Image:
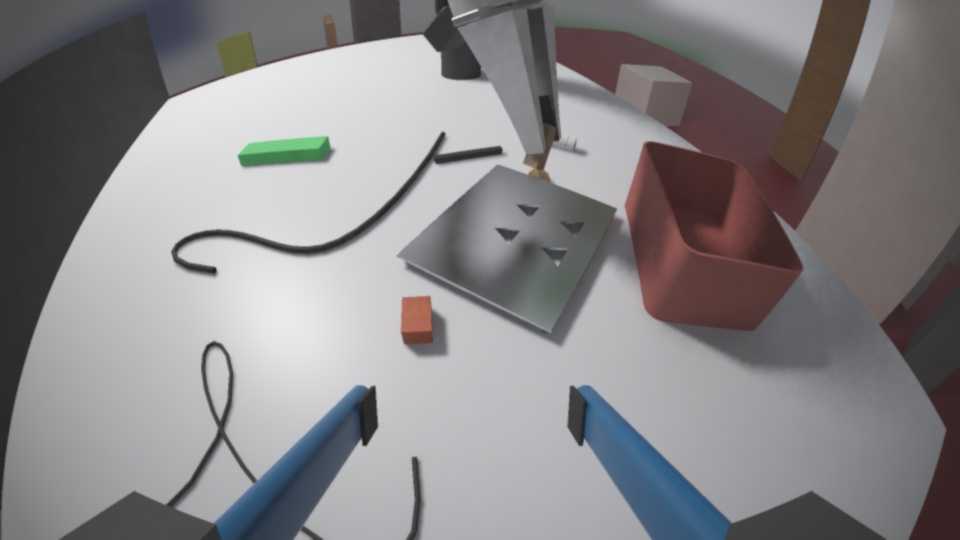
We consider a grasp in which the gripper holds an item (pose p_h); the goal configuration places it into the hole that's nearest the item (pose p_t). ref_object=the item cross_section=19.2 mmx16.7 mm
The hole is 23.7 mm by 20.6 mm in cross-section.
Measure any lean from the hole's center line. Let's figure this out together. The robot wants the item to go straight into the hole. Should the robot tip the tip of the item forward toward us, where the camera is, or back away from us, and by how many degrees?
Back away from us, 28 degrees.
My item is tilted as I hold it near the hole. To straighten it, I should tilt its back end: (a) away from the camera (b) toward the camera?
b
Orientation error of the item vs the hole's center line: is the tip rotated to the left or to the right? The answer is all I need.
Left
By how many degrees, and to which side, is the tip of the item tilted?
11° to the left
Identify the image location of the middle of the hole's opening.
(528, 209)
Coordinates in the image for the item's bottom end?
(534, 167)
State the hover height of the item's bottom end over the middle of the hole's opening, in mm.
45 mm
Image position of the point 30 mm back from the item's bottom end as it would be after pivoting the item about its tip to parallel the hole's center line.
(538, 136)
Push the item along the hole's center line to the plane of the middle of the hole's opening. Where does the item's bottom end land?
(528, 209)
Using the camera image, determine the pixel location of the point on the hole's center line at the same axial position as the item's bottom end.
(534, 167)
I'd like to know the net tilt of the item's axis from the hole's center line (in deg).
30 degrees
